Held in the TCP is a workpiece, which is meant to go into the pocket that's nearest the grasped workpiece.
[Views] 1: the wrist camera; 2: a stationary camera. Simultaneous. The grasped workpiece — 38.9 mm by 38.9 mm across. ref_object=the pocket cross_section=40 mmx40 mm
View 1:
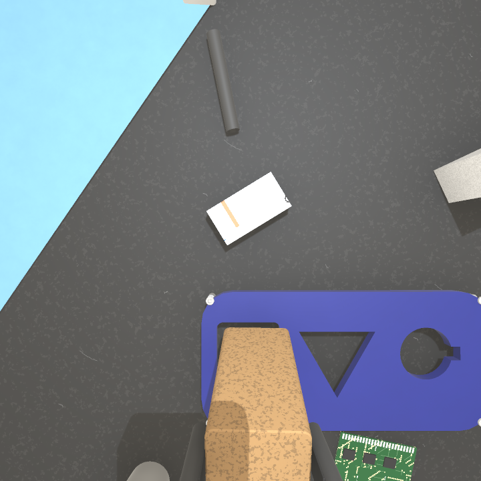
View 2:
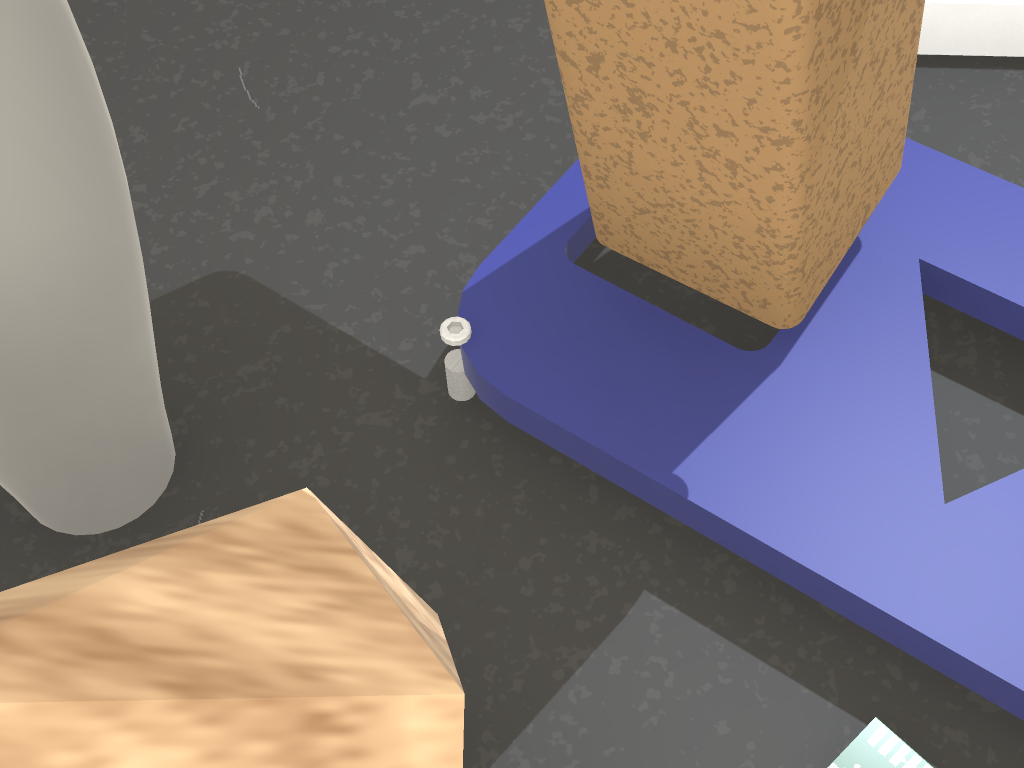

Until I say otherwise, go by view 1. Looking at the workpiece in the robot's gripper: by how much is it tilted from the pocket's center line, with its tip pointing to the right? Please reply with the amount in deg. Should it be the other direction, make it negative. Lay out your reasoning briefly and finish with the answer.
Tip at [256, 357]
50 mm back along its center line: [256, 412]
If it were straight, that would be at [261, 392]
The difference has a component of 6.1 px to the left
At about 2.14 px/mm, that's 6.1 / 2.14 = 2.9 mm
Its tail end leans asin(2.9 / 50) = 3° that way, so its tip points to the right
Answer: 3
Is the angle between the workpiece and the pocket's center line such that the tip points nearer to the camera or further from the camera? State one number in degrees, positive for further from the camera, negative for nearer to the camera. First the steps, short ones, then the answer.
If it were straight, the workpiece would be seen about 18° from end-on
It's seen about 30° from end-on
Its tail end leans 30 - 18 = 12° further from the camera, so its tip points nearer to the camera
Answer: -12
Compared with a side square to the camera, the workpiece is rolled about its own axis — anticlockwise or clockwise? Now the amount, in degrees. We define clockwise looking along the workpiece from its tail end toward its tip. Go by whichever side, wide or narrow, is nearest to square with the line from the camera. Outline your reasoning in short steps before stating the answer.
Across its tip, its midline runs from [225, 356] to [287, 357]
Square to the camera, that would run from [225, 357] to [287, 357]
So it's rolled about 1° clockwise
Answer: clockwise, 1 degree
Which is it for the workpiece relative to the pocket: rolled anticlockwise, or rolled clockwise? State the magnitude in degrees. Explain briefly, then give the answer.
Across its tip, its midline runs from [225, 356] to [287, 357]
Matched to the pocket, that would run from [225, 356] to [287, 357]
So it's rolled about 0°
Answer: 0 degrees
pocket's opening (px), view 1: [248, 353]
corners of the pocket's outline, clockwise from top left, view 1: [216, 322], [279, 322], [279, 385], [216, 385]
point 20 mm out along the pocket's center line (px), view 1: [249, 364]
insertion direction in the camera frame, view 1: [0.00, 0.00, 1.00]
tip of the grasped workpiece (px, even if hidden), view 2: [746, 199]
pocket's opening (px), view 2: [714, 230]
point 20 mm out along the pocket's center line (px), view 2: [725, 149]
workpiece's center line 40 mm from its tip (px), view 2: [741, 39]
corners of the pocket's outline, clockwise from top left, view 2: [676, 119], [870, 207], [758, 358], [555, 254]
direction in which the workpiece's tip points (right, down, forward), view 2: [0.18, 0.44, 0.88]
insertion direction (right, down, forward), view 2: [0.03, 0.57, 0.82]
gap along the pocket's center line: 9.8 mm
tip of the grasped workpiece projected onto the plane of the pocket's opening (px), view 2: [740, 238]
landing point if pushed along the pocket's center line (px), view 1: [255, 352]
